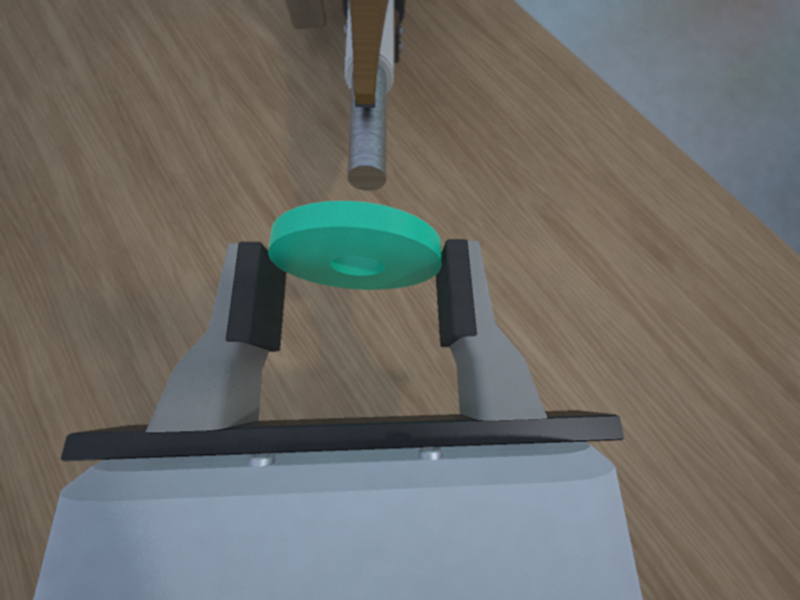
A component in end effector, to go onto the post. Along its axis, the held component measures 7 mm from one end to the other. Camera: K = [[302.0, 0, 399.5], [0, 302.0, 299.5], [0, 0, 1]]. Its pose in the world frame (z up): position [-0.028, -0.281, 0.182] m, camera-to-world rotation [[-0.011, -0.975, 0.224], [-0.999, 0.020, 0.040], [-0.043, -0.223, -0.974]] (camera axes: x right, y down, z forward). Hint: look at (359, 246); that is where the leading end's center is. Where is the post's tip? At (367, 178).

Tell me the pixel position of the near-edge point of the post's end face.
(367, 165)
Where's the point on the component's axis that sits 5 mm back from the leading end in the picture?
(358, 261)
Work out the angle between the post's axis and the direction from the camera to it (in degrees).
53
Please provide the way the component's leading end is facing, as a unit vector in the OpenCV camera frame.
[0.02, -0.97, 0.25]
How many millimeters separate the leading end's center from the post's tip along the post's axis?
40 mm
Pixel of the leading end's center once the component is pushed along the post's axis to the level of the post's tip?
(362, 140)
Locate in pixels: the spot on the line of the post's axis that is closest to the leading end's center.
(364, 269)
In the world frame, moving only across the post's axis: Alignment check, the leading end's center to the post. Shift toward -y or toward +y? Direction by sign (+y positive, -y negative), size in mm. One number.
1
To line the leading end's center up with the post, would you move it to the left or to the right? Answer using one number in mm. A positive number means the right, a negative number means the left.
2
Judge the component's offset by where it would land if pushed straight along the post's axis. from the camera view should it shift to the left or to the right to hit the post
to the right
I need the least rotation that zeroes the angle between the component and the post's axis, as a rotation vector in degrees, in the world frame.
[0, 1, 2]
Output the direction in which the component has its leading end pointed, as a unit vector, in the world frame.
[1.00, -0.03, -0.03]
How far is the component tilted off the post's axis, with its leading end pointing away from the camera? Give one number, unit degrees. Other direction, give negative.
-1
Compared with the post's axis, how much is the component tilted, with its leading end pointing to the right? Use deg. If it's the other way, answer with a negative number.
2
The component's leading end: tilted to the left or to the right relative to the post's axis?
right
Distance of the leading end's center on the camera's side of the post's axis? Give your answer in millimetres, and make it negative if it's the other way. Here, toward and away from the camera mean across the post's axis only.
20
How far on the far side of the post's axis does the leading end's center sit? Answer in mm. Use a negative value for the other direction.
-20
